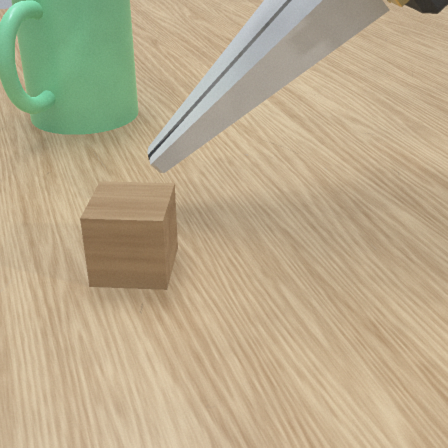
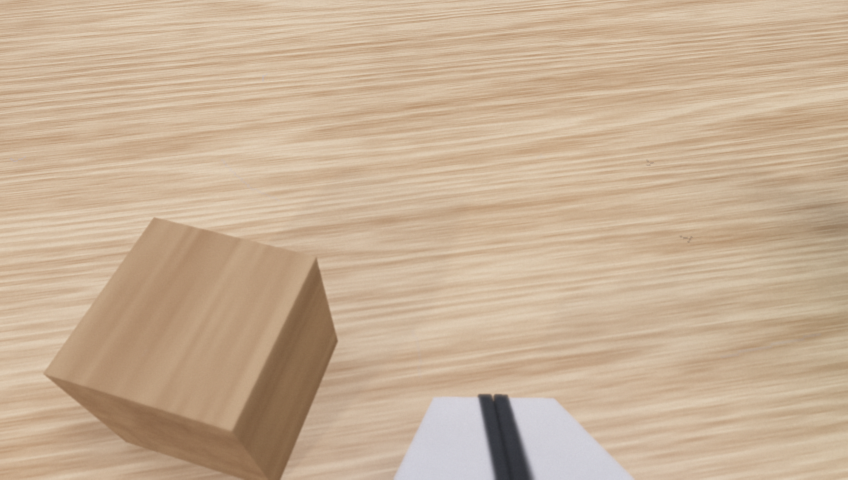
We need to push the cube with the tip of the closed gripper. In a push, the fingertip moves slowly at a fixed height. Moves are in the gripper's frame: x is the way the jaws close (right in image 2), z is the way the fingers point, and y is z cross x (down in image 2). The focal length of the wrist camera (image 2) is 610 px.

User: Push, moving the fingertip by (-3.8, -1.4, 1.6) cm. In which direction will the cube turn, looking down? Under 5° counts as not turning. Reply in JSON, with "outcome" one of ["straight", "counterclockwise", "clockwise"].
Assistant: {"outcome": "counterclockwise"}
